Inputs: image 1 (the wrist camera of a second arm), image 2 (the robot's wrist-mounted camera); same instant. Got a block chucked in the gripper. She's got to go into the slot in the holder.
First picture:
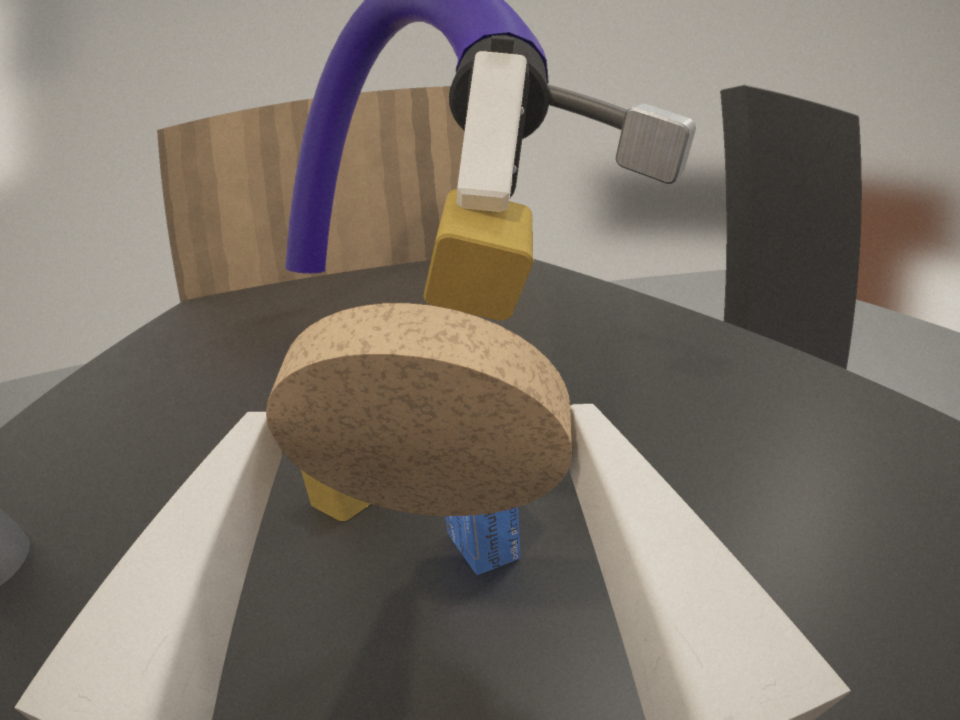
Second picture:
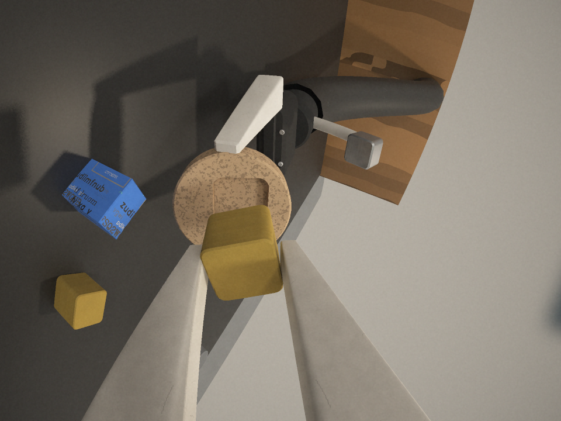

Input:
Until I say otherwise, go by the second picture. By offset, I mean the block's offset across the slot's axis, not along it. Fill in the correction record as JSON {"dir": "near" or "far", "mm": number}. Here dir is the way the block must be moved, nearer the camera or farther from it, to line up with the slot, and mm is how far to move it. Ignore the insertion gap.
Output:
{"dir": "far", "mm": 5.4}
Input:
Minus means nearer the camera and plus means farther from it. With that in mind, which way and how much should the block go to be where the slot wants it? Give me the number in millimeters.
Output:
+5.4 mm
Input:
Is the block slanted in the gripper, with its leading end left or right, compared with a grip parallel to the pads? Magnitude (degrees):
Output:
Right, 1°
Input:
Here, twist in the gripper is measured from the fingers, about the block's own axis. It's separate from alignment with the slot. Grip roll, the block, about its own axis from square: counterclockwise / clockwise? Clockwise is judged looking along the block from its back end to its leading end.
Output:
Counterclockwise
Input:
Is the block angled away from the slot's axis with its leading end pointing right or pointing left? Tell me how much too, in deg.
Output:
0°
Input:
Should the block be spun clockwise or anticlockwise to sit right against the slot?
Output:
clockwise
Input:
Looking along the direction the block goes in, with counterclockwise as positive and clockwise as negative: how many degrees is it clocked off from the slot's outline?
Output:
14°
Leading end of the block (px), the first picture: [475, 281]
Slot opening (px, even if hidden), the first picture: [443, 395]
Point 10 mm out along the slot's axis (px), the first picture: [447, 366]
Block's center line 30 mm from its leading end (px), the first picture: [482, 230]
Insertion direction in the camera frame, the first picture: [-0.07, 0.76, -0.65]
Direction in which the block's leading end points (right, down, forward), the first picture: [-0.07, 0.75, -0.65]
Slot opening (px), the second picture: [240, 203]
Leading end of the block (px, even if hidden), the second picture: [243, 234]
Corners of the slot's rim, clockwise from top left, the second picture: [212, 177], [269, 178], [266, 226], [214, 226]
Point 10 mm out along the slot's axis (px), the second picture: [240, 210]
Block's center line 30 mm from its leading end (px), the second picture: [243, 274]
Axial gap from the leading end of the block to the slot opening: 44.2 mm
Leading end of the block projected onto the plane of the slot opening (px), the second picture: [244, 196]
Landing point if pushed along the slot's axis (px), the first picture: [462, 390]
